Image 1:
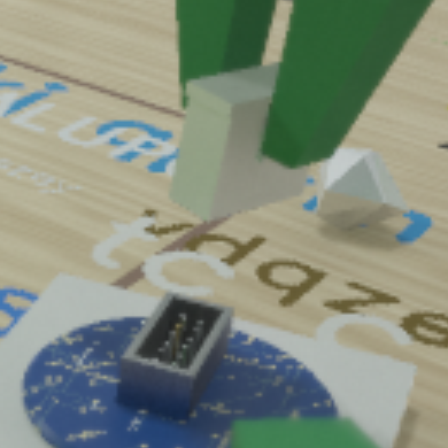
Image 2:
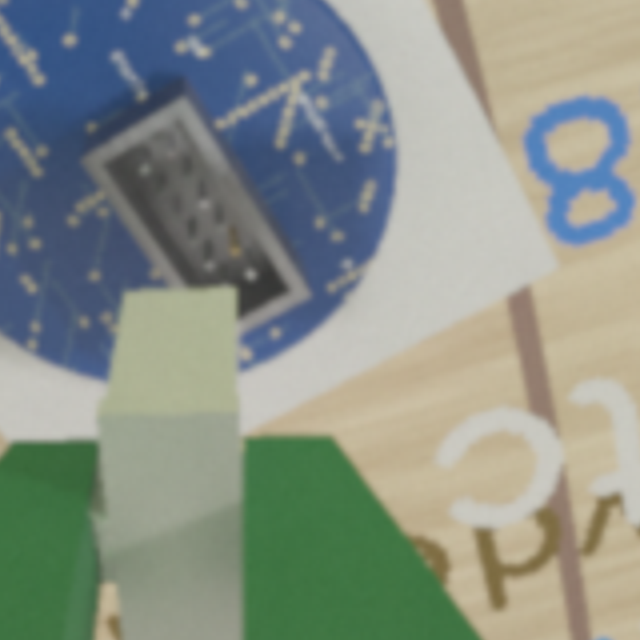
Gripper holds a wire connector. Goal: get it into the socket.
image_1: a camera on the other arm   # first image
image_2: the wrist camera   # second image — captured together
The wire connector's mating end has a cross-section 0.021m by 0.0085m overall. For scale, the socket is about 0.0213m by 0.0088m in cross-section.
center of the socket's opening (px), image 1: (180, 331)
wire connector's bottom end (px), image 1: (236, 197)
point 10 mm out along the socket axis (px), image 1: (189, 276)
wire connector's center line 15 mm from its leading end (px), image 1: (257, 106)
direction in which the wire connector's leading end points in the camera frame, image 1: [-0.12, 0.83, 0.55]
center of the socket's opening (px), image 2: (199, 229)
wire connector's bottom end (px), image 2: (187, 403)
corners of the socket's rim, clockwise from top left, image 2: (101, 164), (179, 117), (291, 291), (217, 332)
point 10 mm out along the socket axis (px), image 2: (200, 270)
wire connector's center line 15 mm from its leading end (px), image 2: (179, 516)
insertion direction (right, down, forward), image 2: [-0.02, -0.51, 0.86]
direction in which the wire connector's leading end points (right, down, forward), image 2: [0.03, -0.53, 0.85]
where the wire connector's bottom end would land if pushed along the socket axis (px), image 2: (186, 285)
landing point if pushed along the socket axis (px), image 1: (213, 326)
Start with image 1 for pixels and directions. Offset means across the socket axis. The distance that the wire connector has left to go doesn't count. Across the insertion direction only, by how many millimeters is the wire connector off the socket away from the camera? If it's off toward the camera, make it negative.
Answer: +3.6 mm
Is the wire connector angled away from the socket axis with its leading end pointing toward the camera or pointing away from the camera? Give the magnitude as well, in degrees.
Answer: away, 1°
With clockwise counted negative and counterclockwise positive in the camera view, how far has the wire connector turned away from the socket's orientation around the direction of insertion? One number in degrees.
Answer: -29°
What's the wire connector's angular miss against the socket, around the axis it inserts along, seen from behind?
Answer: 29 degrees clockwise
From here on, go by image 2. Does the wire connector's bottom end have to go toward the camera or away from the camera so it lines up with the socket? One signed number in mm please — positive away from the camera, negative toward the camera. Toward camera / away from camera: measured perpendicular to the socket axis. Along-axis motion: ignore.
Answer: -6.1
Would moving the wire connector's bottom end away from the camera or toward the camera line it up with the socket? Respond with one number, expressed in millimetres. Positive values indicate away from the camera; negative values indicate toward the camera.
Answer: -6.1
